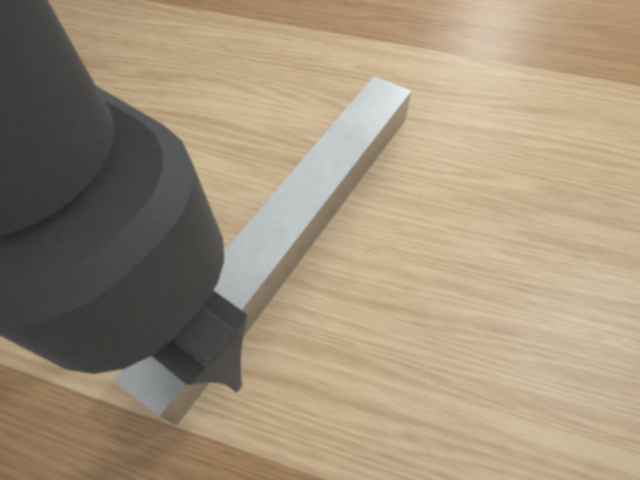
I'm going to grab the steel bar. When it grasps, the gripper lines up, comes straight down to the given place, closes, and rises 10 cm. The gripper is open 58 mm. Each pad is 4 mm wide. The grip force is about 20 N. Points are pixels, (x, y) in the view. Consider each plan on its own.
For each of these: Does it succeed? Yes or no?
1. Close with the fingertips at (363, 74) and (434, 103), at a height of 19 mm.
No
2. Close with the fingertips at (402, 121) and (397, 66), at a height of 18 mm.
No
